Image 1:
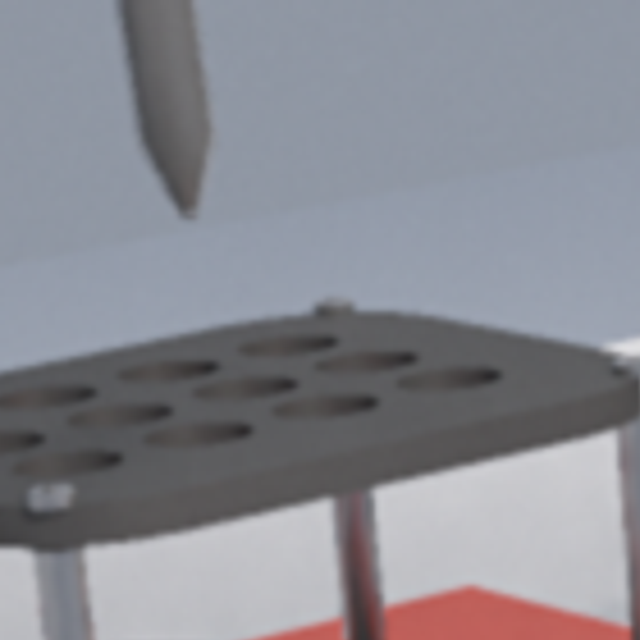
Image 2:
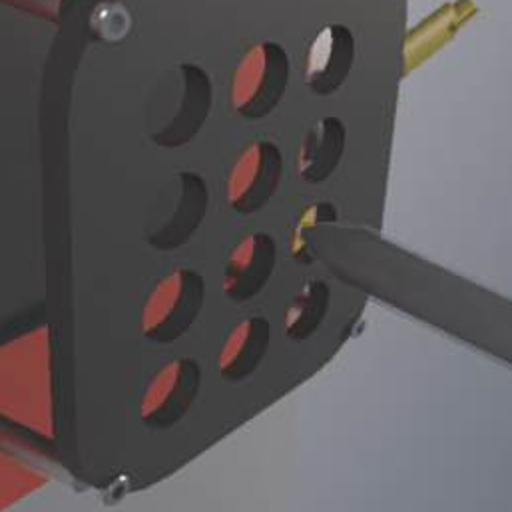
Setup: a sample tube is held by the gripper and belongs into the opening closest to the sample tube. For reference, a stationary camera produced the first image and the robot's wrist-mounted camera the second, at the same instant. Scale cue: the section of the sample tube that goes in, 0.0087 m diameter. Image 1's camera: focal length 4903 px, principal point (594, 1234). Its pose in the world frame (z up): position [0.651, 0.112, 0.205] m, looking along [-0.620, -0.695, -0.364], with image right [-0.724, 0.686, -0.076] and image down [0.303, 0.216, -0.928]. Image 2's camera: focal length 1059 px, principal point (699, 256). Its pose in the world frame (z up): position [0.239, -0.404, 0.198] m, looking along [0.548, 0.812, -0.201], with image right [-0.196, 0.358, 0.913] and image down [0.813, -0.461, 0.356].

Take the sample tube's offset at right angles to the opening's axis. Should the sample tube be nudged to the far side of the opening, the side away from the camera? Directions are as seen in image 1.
Yes
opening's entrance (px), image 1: (168, 371)
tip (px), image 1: (189, 217)
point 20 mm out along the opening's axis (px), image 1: (148, 185)
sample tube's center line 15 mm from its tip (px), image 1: (167, 76)
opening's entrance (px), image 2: (176, 211)
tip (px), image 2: (299, 229)
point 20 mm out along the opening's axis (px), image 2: (299, 263)
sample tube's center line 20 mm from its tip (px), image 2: (423, 289)
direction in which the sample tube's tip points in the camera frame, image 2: [-0.89, -0.40, 0.20]
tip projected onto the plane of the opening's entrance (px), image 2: (199, 187)
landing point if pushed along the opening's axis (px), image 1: (205, 372)
